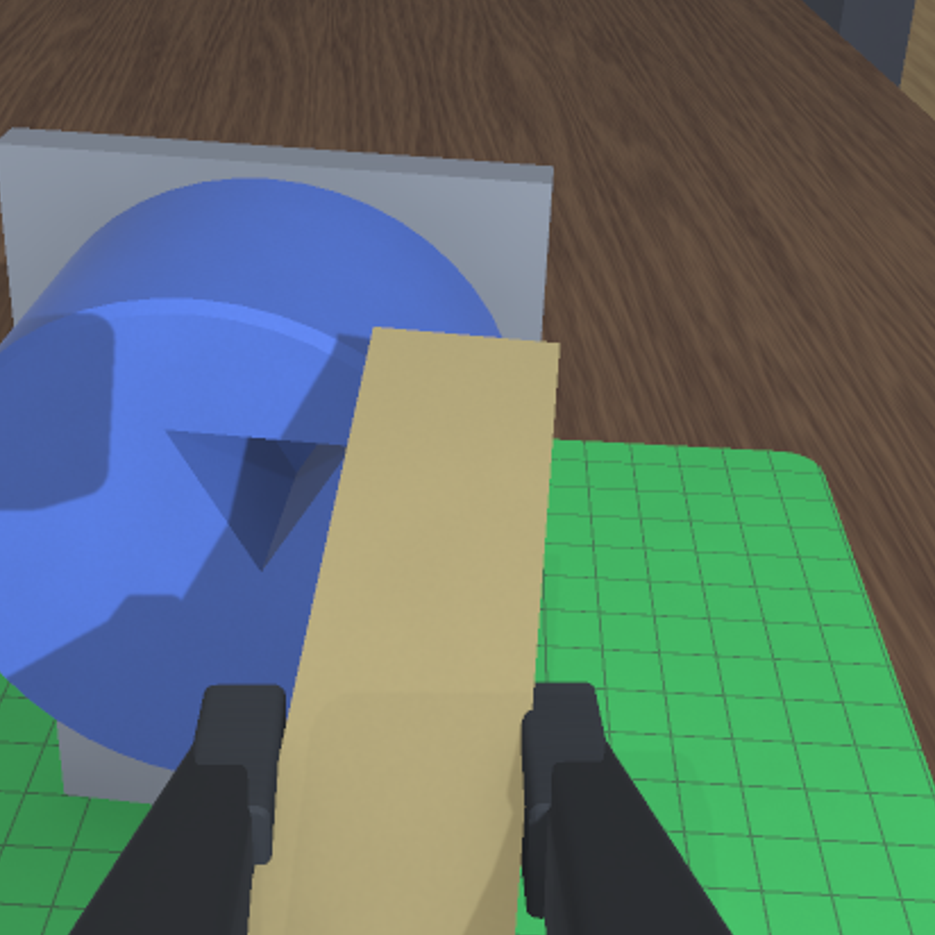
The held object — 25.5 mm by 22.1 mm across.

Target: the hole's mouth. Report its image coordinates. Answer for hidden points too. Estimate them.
[258, 484]
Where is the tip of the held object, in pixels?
[465, 372]
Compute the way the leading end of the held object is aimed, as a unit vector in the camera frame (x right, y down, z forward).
[0.11, -0.66, 0.75]
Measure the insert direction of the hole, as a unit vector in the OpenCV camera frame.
[0.11, -0.42, 0.90]
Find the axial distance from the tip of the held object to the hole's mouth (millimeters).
11.0 mm
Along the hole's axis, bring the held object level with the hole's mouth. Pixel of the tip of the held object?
[471, 335]
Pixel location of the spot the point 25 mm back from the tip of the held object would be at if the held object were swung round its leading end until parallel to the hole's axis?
[446, 472]
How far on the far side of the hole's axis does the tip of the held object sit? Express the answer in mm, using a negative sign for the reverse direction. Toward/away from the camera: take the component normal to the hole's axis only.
-36.4
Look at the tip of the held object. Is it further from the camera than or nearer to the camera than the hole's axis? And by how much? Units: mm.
nearer, 36.4 mm
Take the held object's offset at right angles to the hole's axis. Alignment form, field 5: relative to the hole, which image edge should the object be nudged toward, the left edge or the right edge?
Left edge
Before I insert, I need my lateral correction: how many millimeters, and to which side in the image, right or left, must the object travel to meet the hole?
24.3 mm, left
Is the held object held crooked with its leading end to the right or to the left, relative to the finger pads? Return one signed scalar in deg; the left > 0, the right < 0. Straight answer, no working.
-8
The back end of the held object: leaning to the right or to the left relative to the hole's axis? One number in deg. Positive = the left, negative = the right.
-4
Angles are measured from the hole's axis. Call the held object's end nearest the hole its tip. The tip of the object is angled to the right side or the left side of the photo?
It is angled to the left side.
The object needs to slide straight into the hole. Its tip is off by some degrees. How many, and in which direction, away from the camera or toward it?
16 degrees, toward the camera.
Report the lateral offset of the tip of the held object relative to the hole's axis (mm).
43.8 mm
